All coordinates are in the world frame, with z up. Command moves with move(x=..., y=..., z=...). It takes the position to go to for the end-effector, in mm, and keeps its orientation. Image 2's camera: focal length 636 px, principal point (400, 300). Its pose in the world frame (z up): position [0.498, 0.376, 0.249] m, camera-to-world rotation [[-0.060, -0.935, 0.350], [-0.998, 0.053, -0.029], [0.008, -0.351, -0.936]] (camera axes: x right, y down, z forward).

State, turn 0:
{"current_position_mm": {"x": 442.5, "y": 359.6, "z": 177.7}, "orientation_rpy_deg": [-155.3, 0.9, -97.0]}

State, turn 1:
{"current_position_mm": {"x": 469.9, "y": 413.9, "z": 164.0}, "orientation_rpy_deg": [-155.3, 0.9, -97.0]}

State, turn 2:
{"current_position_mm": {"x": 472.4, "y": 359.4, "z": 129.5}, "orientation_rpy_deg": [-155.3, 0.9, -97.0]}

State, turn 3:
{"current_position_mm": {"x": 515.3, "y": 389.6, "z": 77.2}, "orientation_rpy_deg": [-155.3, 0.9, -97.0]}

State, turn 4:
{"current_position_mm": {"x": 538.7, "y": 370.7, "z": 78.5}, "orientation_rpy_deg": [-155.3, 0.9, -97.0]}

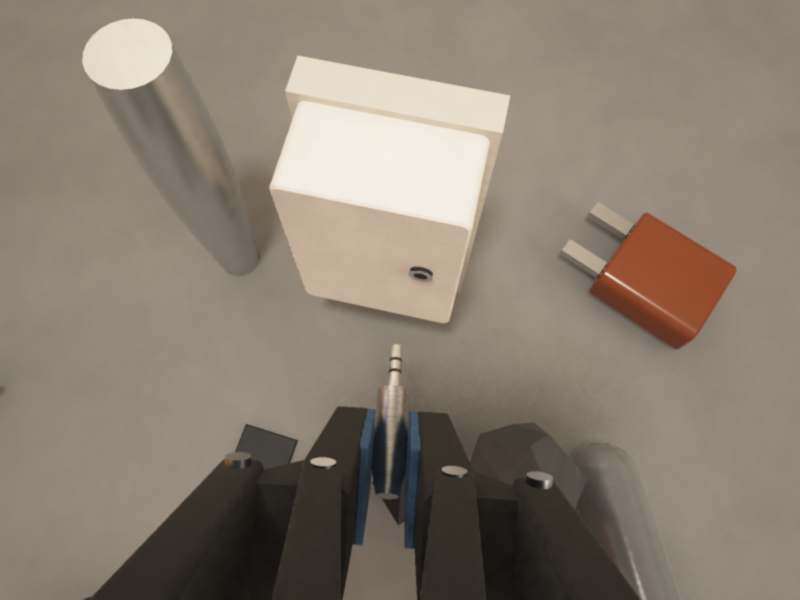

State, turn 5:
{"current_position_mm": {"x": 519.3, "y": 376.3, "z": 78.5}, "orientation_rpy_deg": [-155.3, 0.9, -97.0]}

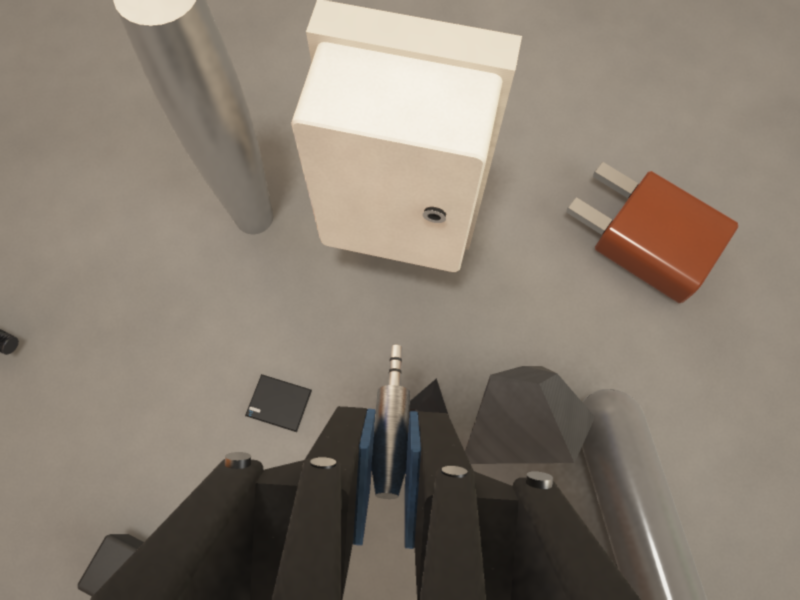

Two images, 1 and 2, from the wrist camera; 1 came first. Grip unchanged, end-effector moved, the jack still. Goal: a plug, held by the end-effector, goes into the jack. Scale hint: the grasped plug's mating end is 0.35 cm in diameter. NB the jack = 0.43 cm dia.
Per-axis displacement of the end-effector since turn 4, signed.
{"x": -19.4, "y": 5.6, "z": 0.0}

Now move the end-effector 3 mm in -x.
move(x=516.3, y=376.3, z=78.5)
